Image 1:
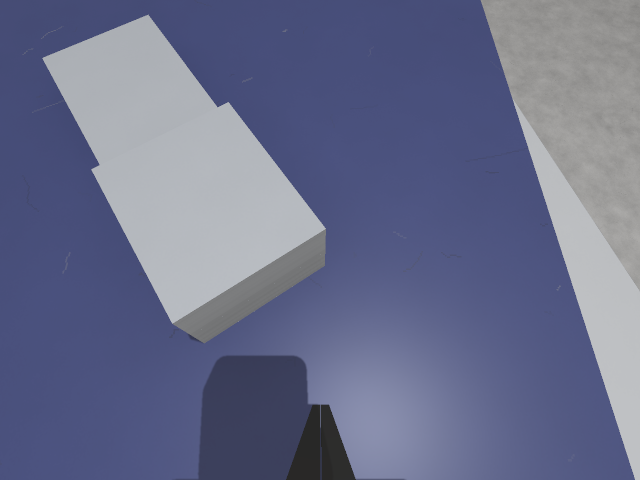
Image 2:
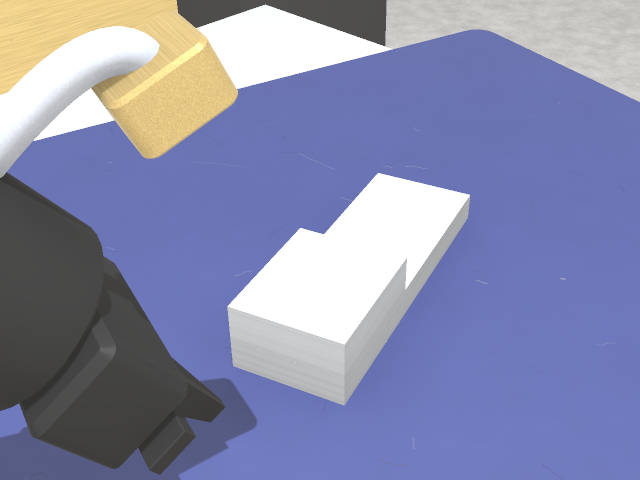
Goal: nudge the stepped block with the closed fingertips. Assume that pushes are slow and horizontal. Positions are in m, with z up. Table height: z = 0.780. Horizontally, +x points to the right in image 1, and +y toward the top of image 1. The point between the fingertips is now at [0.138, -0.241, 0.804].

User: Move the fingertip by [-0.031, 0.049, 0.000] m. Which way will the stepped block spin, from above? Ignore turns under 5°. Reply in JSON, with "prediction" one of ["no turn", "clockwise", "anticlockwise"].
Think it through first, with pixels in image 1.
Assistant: The push goes from [320, 415] to [234, 264].
In image 1, it goes mostly up.
The center of mass is at [183, 170]. Projected to the push's height, it's at [175, 155].
The push's line passes through the center of mass.
Pushing up, through the center of mass, slides it with almost no turn.
Answer: {"prediction": "no turn"}
